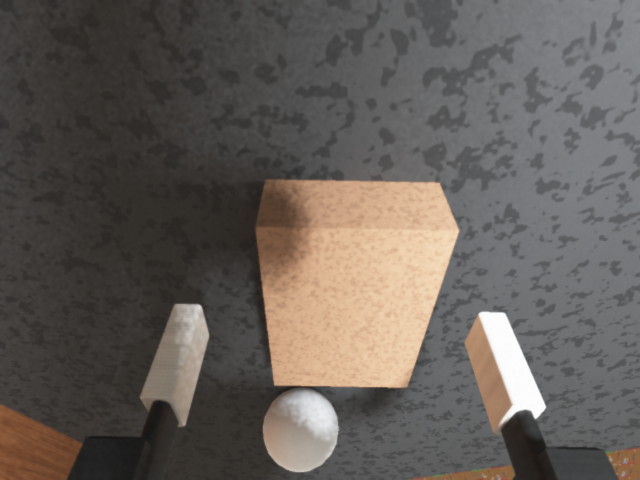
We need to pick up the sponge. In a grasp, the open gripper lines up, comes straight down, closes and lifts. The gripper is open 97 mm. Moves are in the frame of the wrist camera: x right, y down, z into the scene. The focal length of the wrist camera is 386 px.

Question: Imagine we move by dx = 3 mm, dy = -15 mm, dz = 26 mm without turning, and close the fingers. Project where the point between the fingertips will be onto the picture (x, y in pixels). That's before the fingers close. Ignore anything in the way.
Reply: [342, 276]

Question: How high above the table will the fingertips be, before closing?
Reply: 11 mm

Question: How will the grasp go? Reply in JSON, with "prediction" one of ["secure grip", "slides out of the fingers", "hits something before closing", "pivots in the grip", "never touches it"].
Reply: {"prediction": "secure grip"}

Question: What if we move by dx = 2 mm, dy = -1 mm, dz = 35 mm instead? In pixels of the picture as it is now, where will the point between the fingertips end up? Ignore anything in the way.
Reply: [340, 305]
